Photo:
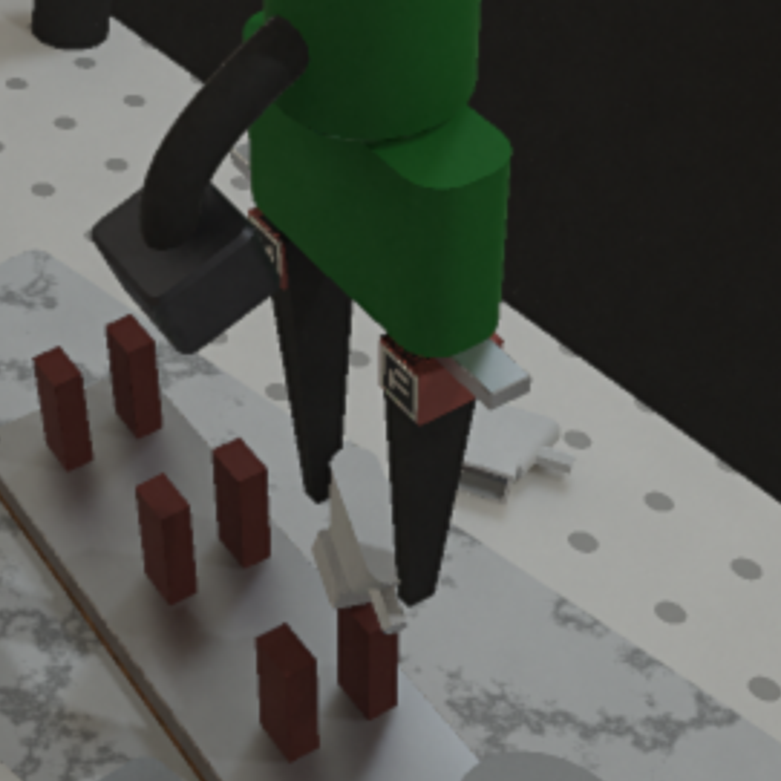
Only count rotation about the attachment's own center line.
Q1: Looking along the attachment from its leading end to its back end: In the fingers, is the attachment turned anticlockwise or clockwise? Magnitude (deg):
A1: Anticlockwise, 14 degrees
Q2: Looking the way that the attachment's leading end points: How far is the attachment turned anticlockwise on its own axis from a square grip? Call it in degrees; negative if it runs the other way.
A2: -14
